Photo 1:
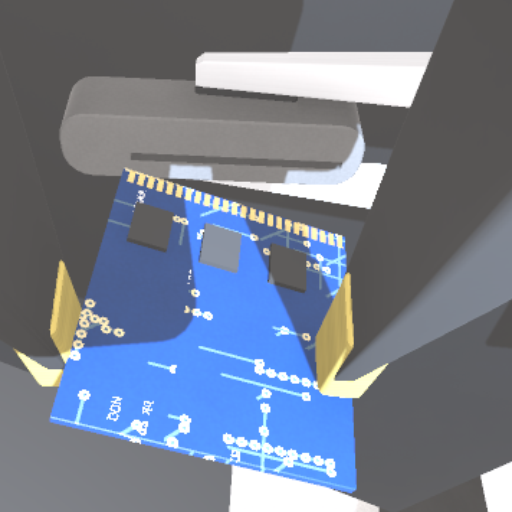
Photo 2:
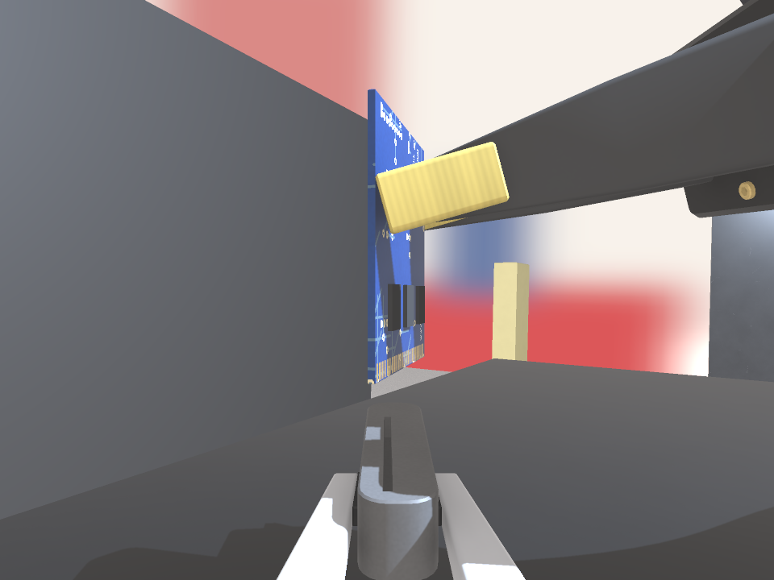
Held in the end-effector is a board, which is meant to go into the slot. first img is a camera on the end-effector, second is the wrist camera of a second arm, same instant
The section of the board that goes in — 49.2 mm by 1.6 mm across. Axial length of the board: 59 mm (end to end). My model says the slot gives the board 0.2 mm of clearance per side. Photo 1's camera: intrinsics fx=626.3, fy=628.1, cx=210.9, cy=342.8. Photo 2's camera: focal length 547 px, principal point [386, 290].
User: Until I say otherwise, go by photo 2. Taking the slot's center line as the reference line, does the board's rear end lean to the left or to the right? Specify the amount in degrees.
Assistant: 0°

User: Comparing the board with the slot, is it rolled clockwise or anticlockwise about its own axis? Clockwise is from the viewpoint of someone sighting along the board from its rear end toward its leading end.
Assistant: Clockwise

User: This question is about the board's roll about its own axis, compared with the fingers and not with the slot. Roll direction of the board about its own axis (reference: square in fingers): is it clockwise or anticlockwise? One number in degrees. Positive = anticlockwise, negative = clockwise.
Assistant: -15

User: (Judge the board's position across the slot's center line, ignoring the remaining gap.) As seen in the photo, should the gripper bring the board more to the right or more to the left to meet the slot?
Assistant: It should bring it more to the left.

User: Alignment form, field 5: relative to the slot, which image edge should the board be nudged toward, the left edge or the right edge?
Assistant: Left edge

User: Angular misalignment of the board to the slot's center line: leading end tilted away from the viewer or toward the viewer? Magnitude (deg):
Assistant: Toward, 4°
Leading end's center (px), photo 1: [236, 205]
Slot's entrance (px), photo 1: [236, 161]
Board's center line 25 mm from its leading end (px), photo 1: [227, 293]
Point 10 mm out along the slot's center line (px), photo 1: [236, 188]
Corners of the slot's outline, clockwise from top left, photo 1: [130, 152], [342, 162], [340, 169], [131, 160]
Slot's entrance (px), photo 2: [387, 447]
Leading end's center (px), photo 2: [401, 368]
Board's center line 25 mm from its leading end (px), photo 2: [401, 265]
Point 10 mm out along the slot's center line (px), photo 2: [387, 407]
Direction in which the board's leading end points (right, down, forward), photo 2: [0.00, 1.00, -0.01]
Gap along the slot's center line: 20 mm
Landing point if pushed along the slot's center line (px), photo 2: [400, 447]
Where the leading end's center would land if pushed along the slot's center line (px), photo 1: [236, 149]

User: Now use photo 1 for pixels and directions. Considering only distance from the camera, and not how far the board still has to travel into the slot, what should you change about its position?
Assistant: Move it farther from the camera

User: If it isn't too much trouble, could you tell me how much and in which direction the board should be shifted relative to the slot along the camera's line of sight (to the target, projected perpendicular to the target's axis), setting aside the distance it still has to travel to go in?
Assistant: 3 mm away from the camera
